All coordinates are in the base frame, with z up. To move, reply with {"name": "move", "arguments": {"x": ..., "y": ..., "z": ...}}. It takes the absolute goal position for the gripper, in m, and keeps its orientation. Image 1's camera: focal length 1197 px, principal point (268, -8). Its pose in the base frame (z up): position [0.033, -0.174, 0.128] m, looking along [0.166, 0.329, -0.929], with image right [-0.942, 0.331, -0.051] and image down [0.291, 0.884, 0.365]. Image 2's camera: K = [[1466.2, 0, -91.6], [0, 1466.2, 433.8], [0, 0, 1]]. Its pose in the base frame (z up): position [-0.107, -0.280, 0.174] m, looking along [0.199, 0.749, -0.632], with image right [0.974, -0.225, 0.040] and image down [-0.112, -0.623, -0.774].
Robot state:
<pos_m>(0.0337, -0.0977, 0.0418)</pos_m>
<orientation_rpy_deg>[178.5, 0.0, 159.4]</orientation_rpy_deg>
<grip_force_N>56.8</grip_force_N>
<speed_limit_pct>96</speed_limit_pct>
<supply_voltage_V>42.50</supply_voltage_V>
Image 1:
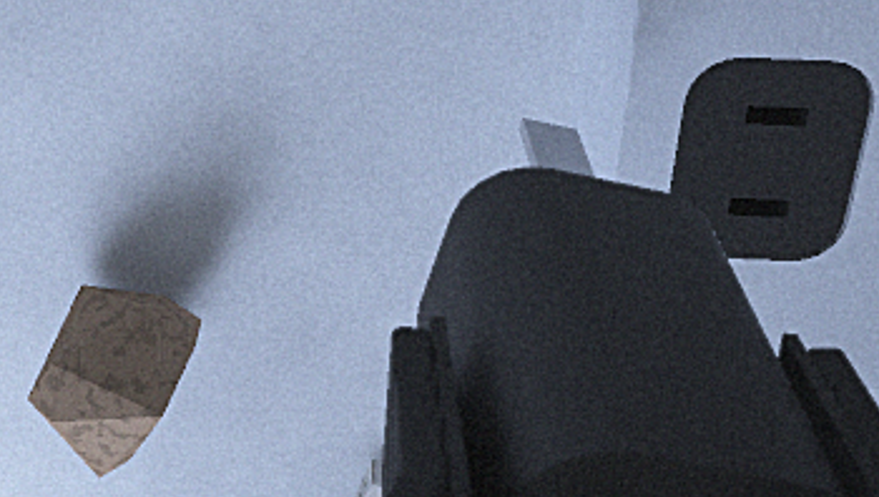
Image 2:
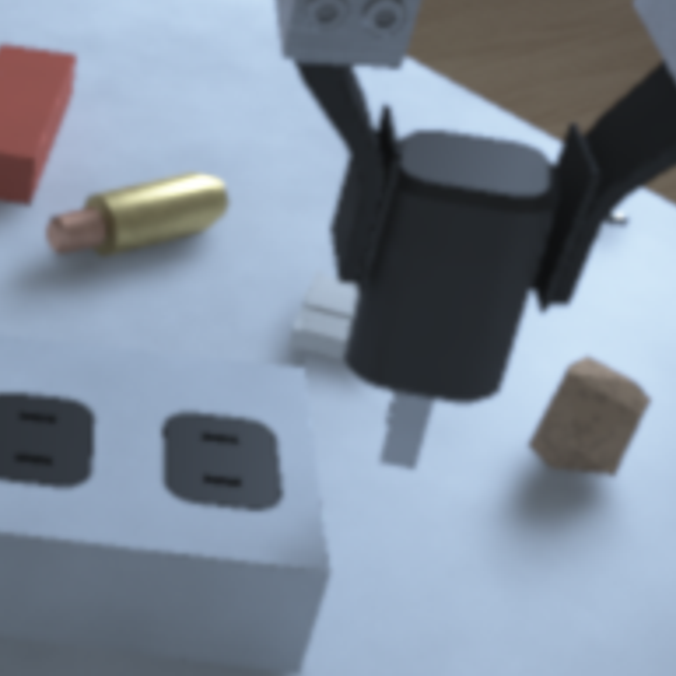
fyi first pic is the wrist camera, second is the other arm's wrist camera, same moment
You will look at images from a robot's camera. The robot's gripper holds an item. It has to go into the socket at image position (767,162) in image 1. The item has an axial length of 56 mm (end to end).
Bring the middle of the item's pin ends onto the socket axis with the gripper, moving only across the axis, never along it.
{"name": "move", "arguments": {"x": 0.0060, "y": -0.0844, "z": 0.0418}}
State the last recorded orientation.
[178.5, 0.0, 159.4]
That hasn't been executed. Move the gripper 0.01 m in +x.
{"name": "move", "arguments": {"x": 0.0437, "y": -0.0977, "z": 0.0418}}
